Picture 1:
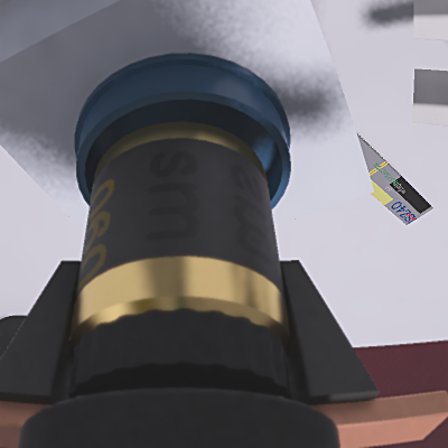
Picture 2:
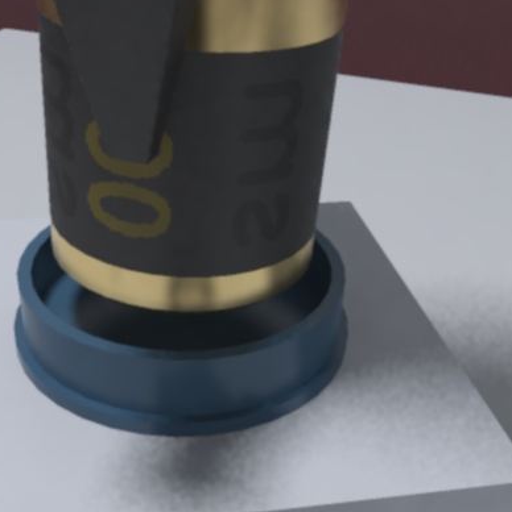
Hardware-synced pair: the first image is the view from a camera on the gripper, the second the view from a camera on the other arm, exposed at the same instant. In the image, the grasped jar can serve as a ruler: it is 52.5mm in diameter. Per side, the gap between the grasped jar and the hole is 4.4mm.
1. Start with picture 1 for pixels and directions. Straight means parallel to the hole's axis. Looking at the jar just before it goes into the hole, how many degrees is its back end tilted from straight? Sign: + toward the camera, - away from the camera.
+2°
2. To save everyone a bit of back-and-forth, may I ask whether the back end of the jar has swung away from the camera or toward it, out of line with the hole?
Toward
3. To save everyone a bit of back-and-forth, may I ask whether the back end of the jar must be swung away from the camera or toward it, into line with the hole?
Away
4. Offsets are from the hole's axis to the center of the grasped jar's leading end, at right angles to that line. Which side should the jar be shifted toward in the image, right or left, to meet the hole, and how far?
Right, 1.2 mm
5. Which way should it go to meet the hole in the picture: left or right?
Right
